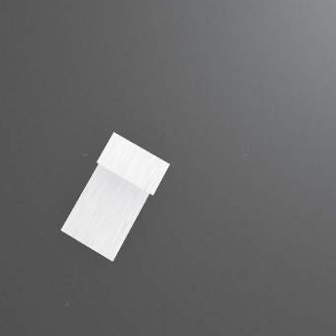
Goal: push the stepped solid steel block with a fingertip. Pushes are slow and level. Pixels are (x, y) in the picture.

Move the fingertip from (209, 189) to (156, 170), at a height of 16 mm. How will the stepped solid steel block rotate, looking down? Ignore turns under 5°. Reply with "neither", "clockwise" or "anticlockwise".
anticlockwise
